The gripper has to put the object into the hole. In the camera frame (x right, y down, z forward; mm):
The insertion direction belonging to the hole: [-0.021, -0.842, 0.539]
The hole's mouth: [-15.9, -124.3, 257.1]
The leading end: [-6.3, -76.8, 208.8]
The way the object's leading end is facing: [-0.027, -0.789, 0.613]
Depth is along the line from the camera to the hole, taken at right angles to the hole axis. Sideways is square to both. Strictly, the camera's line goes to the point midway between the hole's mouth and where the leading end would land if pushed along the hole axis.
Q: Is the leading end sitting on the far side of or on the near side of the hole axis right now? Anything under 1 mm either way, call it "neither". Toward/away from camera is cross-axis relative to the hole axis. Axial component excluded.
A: Near side
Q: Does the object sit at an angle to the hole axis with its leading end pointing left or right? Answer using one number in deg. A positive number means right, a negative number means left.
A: 0
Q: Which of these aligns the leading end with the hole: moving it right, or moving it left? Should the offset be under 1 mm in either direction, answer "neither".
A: Left
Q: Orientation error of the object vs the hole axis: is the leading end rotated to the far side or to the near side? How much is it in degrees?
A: Far side, 5 degrees
